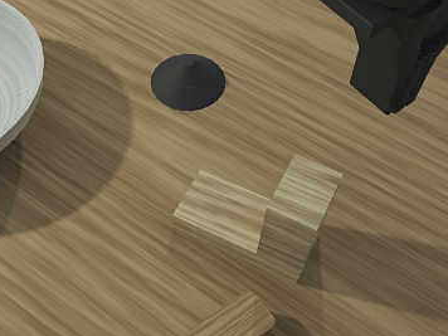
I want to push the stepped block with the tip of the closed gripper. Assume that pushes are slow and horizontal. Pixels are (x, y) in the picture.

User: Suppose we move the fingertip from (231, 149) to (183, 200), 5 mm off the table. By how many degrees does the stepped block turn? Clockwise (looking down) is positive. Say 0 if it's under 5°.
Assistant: -29
